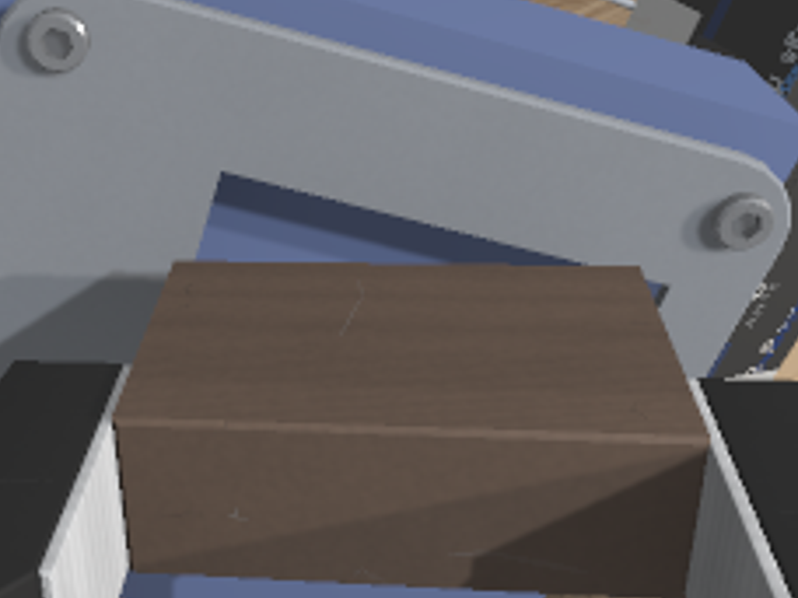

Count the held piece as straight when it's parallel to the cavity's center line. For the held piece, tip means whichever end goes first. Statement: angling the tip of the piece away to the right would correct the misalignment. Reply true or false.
false
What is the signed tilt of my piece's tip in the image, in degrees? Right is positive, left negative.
5°
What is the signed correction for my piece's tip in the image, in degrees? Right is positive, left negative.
-5°
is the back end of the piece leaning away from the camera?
no
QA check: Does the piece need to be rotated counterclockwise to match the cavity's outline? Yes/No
No
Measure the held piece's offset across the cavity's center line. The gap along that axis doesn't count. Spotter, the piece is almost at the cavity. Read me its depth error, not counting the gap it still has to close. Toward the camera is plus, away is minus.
+5.3 mm
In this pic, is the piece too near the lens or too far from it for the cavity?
Too near
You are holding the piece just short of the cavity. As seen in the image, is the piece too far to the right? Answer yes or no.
No
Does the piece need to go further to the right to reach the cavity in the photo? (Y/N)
Y
